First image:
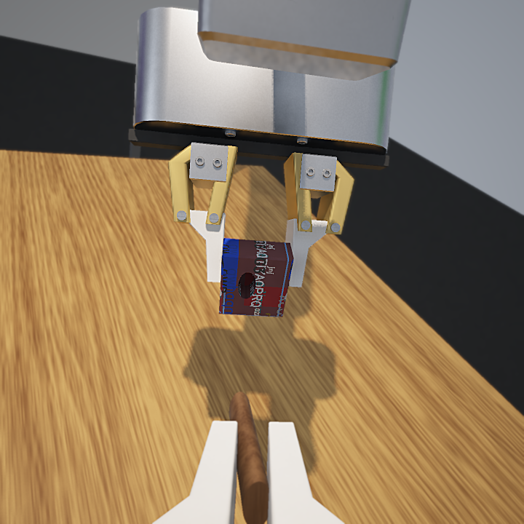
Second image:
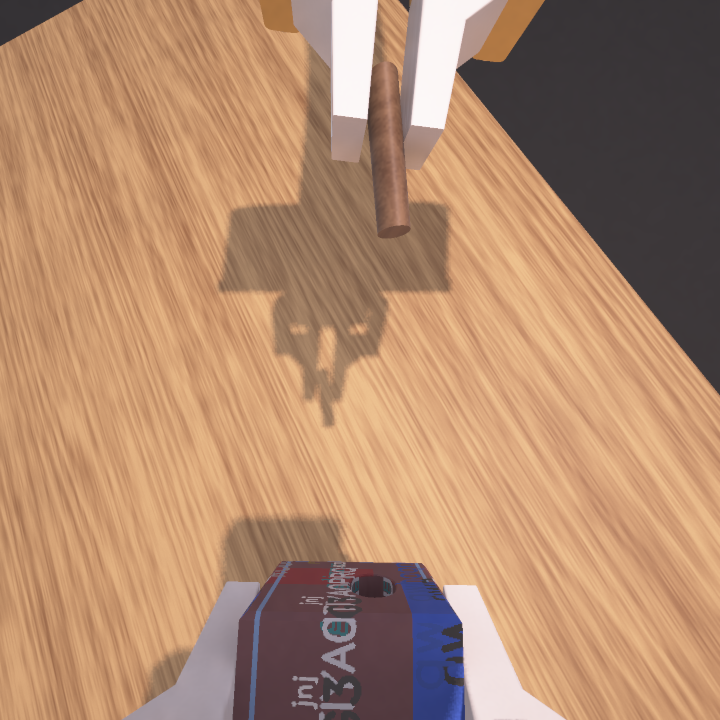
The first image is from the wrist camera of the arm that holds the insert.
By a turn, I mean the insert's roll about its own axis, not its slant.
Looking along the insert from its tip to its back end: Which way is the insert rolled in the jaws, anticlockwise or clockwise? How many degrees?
0°
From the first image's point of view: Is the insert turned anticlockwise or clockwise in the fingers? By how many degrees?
0°
